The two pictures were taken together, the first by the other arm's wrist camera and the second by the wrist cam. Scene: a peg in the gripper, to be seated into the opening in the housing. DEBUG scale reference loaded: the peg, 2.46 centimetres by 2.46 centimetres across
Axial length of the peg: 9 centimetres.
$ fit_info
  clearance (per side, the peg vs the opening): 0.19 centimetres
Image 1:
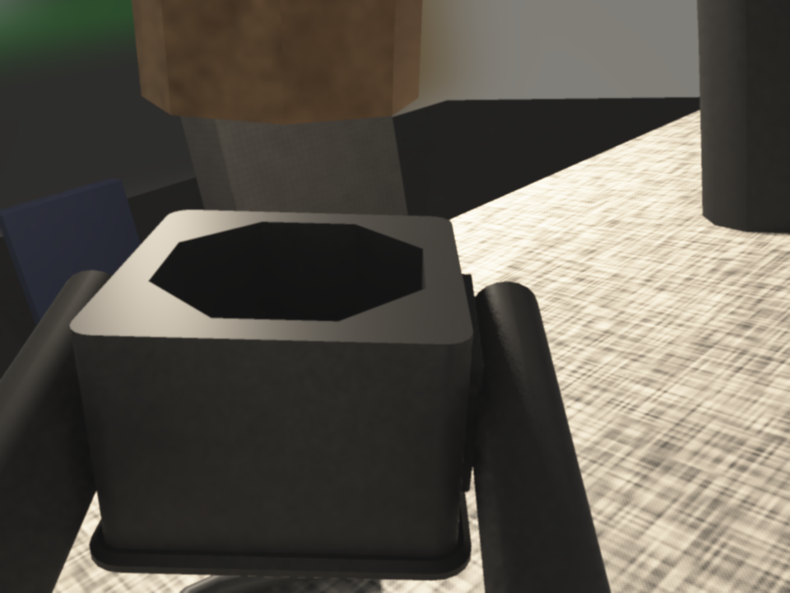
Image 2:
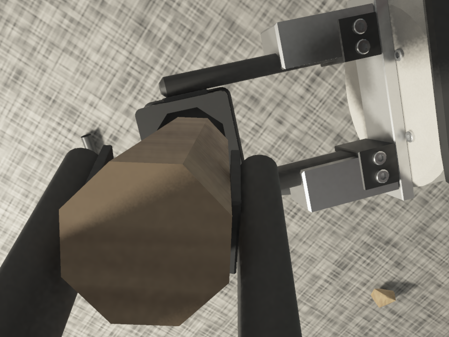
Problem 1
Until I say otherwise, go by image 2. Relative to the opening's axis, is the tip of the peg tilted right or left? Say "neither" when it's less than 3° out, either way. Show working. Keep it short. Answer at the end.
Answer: Tip at x=191, y=153
50 mm back along its center line: x=176, y=184
If it were straight, that would be at x=175, y=185
The difference has a component of 0.4 px right
At about 4.25 px/mm, that's 0.4 / 4.25 = 0.1 mm
Its tail end leans asin(0.1 / 50) = 0° that way
Answer: neither
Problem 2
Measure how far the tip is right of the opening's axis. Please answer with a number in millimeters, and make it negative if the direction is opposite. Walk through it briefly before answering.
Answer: Tip at x=191, y=153, opening at x=190, y=146
Gap along the axis ≈ 18.2 mm
Pushed straight in, it lands at x=195, y=146
Its miss has a component of 5.2 px right
Scale that way ≈ 2.57 px/mm
Offset = 5.2 / 2.57 = 2.0 mm
Answer: 2.0
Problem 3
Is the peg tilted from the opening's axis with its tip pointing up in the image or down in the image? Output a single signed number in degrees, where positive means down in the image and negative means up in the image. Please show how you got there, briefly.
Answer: Tip at x=191, y=153
50 mm back along its center line: x=176, y=184
If it were straight, that would be at x=175, y=185
The difference has a component of 0.8 px up in the image
At about 4.14 px/mm, that's 0.8 / 4.14 = 0.2 mm
Its tail end leans asin(0.2 / 50) = 0° that way
Answer: 0
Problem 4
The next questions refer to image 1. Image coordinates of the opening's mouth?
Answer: x=294, y=263
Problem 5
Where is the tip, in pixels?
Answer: x=283, y=96
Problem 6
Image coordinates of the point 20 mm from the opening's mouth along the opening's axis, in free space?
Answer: x=288, y=74
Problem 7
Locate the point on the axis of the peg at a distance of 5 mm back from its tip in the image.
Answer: x=281, y=42
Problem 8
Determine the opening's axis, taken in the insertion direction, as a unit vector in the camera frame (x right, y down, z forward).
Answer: [-0.03, 0.91, 0.40]
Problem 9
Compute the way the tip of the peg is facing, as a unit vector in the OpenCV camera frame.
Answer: [-0.03, 0.91, 0.41]
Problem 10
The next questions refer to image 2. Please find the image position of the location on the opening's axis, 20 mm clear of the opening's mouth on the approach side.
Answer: x=185, y=154
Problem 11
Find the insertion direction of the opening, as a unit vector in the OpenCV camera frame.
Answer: [0.00, -0.19, 0.98]
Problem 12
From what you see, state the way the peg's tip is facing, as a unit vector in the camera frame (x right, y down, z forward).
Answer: [0.00, -0.18, 0.98]
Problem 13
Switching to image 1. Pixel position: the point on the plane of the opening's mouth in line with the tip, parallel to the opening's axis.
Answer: x=288, y=270
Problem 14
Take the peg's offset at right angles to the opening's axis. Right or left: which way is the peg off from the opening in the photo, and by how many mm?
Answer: Left, 0.6 mm
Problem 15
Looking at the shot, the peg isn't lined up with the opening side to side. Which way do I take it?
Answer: Right
